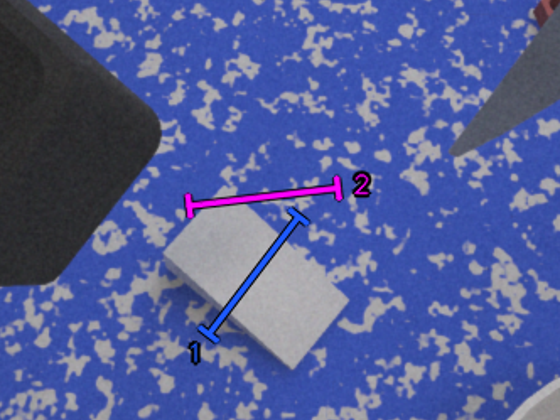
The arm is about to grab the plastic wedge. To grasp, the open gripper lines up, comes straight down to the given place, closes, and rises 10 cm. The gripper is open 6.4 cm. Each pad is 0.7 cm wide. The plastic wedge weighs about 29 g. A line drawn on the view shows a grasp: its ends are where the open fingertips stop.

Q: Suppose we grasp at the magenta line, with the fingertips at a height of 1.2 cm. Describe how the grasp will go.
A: It slips out as the fingers close.
